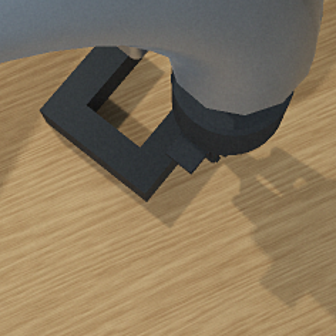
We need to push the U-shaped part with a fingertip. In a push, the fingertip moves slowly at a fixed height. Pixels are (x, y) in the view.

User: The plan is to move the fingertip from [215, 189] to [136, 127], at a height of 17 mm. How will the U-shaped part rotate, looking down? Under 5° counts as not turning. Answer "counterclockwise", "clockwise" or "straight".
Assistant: straight
